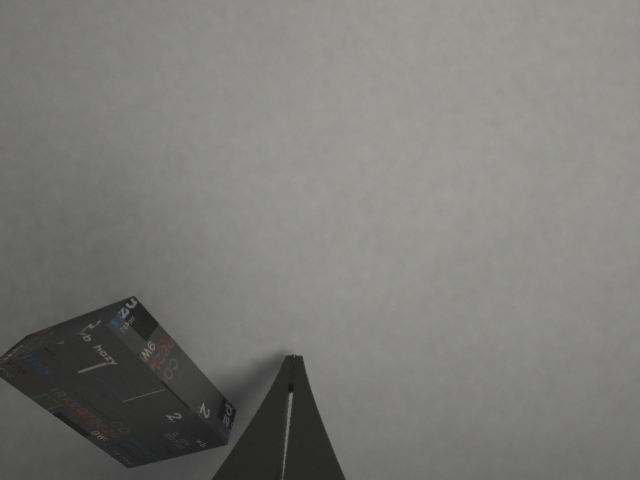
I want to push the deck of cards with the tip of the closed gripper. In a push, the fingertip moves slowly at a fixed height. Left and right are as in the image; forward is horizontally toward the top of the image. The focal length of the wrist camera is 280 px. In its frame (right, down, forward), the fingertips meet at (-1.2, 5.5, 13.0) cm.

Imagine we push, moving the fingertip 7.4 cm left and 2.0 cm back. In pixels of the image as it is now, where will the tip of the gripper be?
(148, 387)

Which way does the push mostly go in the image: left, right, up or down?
left

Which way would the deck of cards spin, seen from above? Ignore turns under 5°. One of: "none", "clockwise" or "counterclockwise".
none
